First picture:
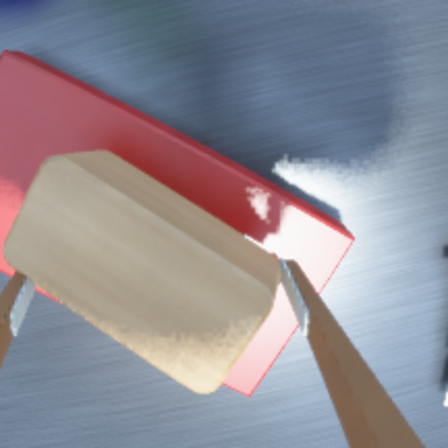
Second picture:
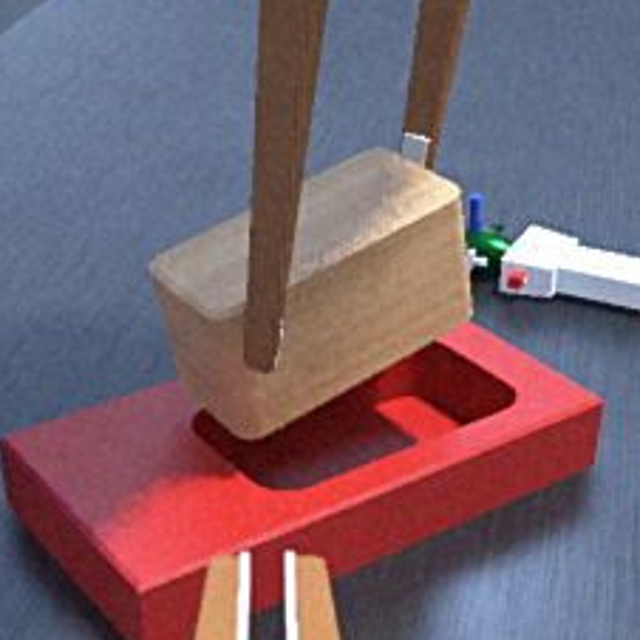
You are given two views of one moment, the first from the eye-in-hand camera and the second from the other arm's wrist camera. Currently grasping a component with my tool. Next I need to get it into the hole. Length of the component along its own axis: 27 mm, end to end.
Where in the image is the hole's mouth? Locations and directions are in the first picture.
[160, 262]
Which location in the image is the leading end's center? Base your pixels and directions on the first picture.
[164, 248]
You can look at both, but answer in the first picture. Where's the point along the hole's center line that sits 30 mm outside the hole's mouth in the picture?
[149, 312]
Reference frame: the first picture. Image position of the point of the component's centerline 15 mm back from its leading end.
[145, 263]
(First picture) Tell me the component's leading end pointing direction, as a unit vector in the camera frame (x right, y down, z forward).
[0.26, -0.18, 0.95]
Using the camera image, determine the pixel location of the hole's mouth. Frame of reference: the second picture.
[356, 408]
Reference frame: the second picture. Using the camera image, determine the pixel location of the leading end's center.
[328, 351]
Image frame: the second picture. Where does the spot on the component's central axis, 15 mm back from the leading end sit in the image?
[314, 281]
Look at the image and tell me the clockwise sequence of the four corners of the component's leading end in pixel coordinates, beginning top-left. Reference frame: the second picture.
[183, 385], [396, 269], [474, 318], [250, 444]
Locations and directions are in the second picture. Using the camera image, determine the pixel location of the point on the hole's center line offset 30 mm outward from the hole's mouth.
[361, 255]
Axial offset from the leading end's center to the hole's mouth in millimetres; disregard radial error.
9.2 mm
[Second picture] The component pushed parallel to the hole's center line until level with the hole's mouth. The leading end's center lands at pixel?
[327, 395]
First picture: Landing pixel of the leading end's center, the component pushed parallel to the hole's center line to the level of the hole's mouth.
[166, 236]
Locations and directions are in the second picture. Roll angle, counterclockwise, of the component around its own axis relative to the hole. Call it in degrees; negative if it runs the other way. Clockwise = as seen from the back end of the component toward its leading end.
-2
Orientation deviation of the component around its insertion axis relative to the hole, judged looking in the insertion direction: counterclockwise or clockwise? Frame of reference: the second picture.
clockwise
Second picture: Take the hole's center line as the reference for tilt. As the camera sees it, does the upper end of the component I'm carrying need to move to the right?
Yes
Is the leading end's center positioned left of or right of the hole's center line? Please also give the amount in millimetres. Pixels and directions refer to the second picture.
5.3 mm left
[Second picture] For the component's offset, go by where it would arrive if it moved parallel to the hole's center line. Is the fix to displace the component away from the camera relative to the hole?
No
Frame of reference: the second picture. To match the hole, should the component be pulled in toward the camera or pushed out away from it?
Pulled in
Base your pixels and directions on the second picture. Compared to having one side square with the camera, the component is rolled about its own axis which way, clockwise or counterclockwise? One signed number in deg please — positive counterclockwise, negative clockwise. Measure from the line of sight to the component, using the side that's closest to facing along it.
28
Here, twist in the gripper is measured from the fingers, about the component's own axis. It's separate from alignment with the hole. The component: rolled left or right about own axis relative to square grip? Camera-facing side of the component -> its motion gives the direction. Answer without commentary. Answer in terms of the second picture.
Left
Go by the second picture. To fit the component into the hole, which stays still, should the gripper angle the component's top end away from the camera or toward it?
Angle the top end 7 degrees away from the camera.
